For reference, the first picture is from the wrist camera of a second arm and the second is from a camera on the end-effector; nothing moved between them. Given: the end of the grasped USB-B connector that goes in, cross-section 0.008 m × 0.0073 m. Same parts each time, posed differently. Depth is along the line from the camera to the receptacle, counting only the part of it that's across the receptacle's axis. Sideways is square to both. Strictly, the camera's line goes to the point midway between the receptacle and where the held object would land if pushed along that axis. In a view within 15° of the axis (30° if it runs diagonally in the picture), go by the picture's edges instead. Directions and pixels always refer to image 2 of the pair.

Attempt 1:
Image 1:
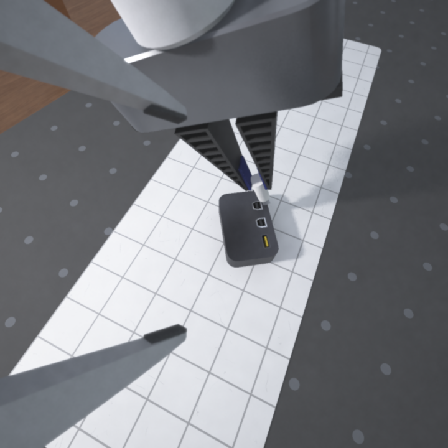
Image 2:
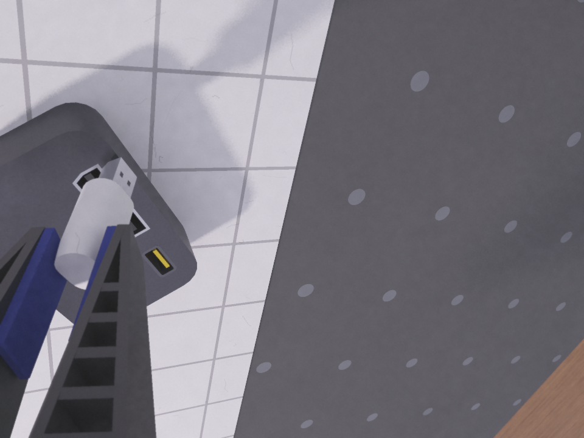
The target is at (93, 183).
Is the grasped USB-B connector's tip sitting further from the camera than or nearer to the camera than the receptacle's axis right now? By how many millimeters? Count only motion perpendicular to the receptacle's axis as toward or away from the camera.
nearer, 5 mm
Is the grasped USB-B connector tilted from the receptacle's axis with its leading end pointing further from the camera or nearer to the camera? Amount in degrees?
nearer, 6.7°
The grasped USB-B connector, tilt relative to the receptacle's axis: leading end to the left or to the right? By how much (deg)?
right, 20.1°

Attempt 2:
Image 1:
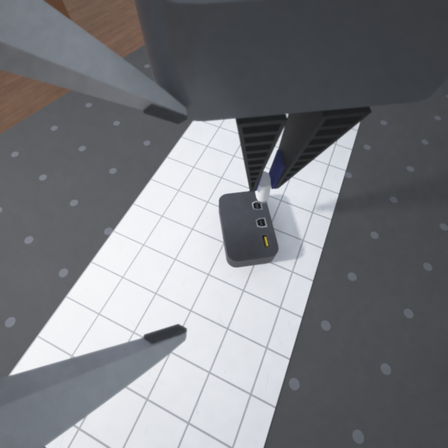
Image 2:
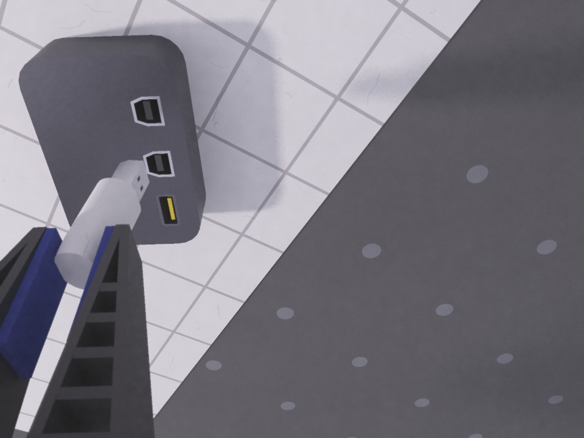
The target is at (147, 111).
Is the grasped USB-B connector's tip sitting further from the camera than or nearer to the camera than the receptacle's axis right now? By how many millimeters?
further, 7 mm
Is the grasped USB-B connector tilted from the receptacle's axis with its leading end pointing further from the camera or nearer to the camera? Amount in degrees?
nearer, 10.3°
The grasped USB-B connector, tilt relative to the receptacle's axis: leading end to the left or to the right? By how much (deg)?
right, 3.6°

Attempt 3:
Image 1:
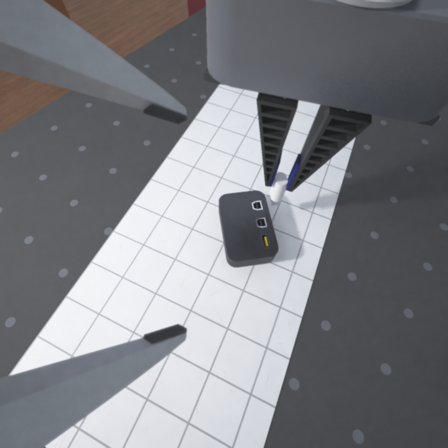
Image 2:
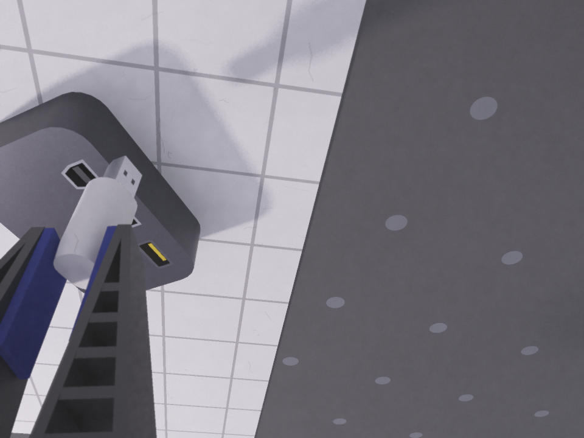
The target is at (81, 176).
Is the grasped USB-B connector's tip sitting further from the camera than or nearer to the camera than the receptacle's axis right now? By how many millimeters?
nearer, 13 mm
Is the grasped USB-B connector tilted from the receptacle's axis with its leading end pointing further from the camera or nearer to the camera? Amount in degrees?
nearer, 1.6°
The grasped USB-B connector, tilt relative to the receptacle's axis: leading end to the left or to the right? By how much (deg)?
right, 1.2°
